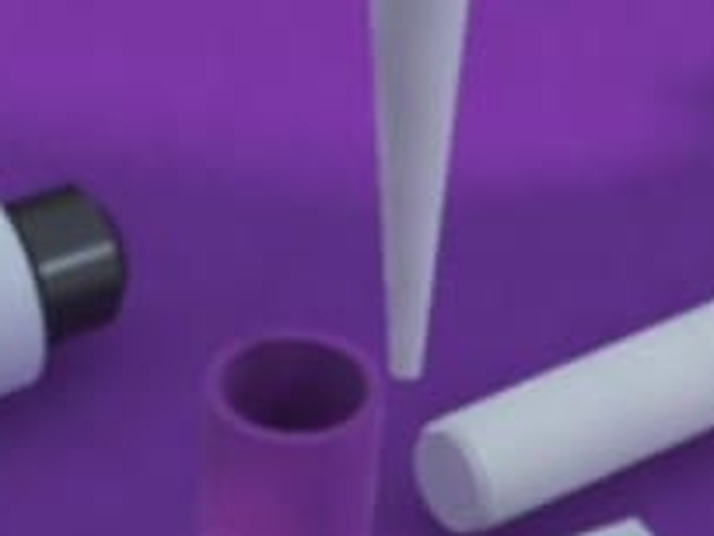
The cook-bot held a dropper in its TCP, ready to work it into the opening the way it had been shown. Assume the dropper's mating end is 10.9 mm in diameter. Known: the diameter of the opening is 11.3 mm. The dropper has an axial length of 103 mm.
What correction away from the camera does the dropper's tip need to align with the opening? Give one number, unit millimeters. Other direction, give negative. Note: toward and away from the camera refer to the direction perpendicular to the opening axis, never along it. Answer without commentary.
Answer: 1.9
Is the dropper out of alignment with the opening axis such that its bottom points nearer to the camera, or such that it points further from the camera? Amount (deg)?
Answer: nearer, 9.7°
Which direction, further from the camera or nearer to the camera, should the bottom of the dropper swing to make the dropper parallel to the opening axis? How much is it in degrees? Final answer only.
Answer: further, 9.7°
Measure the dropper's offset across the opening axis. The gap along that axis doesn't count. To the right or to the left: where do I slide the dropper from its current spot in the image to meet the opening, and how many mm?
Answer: To the left, 8.2 mm
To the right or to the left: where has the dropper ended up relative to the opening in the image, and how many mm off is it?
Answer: To the right, 8.2 mm
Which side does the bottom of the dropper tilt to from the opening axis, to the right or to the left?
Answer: right
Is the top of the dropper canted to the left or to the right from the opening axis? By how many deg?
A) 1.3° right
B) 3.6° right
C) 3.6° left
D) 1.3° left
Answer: C
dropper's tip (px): (405, 371)
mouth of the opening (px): (294, 384)
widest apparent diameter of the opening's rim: 148 px
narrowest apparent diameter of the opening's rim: 94 px
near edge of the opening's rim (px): (289, 432)
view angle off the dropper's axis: 62.4°
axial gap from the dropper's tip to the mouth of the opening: 3.4 mm
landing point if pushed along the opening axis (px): (401, 408)
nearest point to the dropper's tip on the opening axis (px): (296, 348)
